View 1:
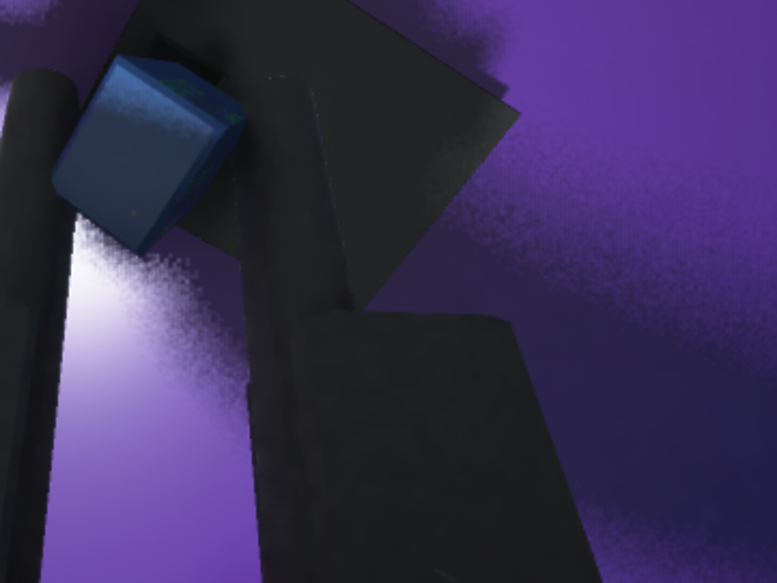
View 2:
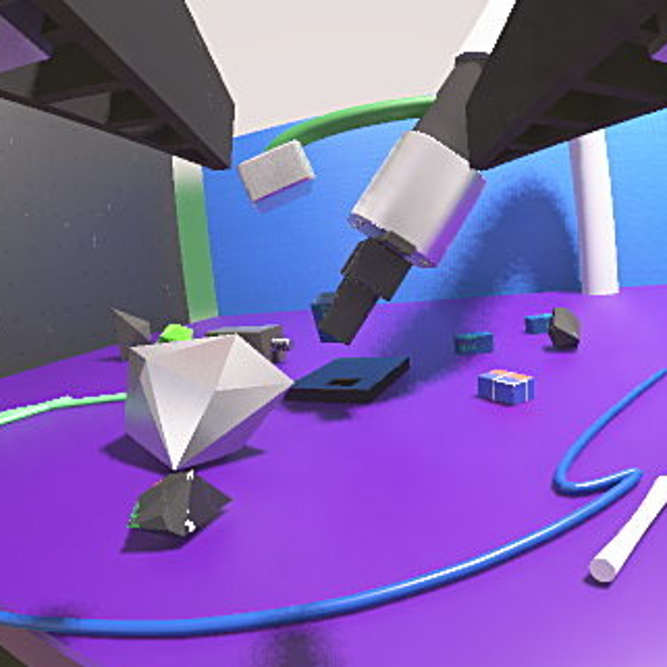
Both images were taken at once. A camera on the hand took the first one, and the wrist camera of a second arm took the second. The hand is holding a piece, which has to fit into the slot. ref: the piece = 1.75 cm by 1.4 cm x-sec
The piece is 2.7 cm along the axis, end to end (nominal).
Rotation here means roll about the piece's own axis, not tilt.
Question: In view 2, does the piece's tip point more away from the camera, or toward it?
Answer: away
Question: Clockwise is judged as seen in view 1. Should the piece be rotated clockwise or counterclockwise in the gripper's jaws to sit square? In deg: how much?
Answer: counterclockwise, 30°
